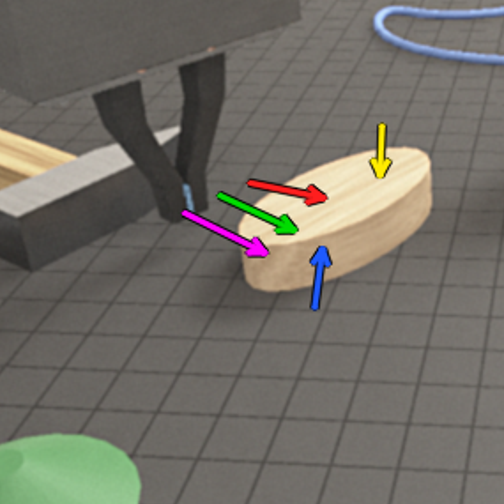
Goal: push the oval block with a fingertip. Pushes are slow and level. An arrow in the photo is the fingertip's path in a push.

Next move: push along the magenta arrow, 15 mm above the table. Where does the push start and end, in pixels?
From [184, 212] to [264, 252]

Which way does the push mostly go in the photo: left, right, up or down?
right

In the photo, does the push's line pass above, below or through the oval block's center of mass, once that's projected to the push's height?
Below it

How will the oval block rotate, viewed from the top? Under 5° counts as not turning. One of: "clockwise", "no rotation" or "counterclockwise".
counterclockwise
